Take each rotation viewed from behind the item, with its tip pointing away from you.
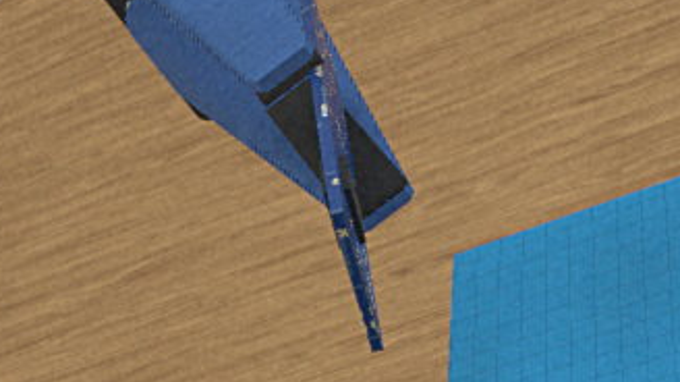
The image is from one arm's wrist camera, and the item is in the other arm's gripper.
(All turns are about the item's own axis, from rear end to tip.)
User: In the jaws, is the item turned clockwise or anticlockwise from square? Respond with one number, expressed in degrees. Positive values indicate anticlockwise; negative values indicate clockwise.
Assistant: +18
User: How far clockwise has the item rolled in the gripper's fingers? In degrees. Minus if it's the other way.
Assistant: -18
